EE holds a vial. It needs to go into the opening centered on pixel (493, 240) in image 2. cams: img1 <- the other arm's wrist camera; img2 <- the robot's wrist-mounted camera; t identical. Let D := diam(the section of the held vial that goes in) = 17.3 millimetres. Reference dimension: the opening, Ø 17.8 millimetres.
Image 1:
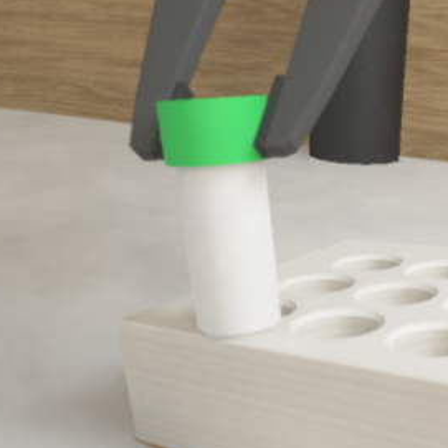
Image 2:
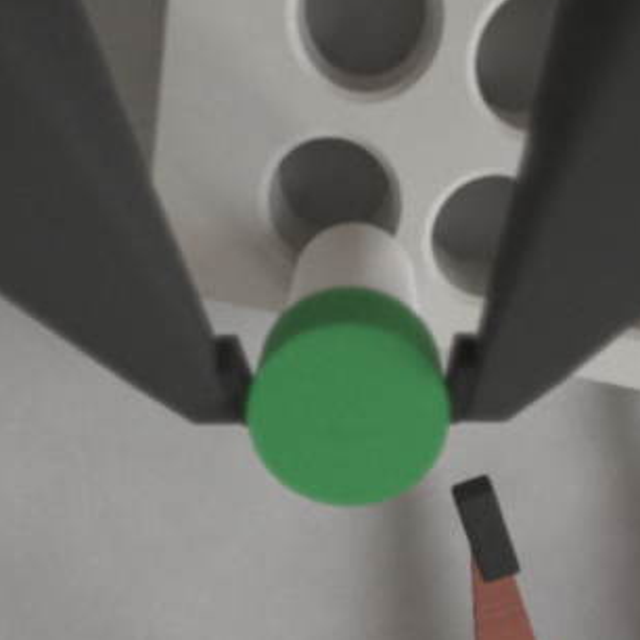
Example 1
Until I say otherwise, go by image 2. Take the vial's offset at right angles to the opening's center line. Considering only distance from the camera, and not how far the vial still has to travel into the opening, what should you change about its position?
Move it closer to the camera
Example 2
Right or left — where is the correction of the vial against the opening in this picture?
Right
